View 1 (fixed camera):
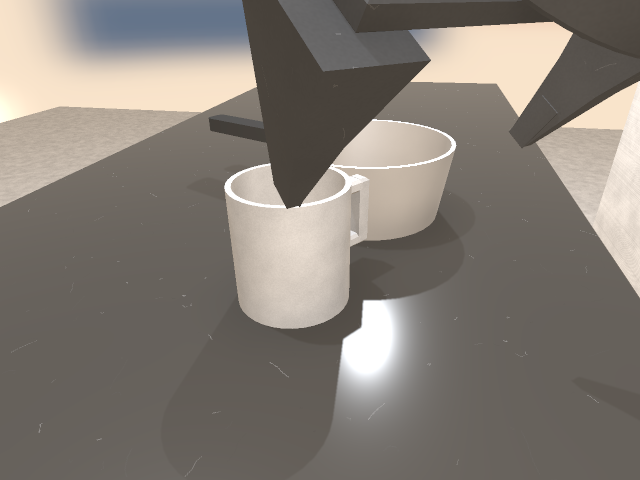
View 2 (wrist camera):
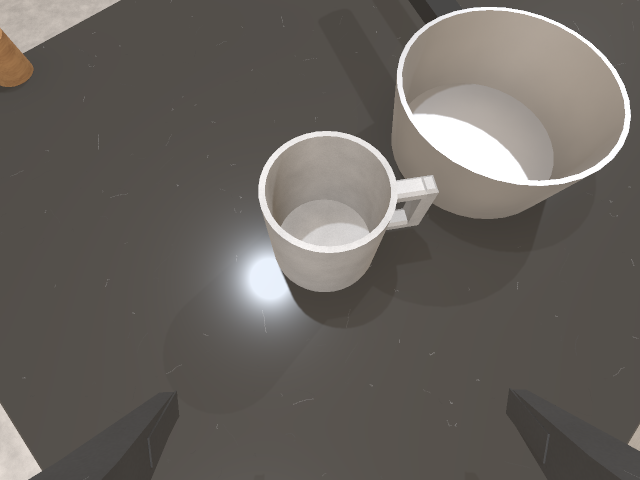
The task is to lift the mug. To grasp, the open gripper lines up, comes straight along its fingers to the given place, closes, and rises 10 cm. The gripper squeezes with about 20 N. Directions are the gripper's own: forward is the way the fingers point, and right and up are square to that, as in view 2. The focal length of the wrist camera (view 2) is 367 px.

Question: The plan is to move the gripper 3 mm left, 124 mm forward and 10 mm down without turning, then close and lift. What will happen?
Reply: The fingers miss it, and close on air.

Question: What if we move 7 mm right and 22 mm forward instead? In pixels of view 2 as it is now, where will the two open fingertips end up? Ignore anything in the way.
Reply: [217, 364] and [495, 363]

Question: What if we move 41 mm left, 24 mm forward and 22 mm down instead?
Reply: [101, 413] and [370, 411]

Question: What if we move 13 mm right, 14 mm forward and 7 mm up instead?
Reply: [226, 359] and [524, 357]
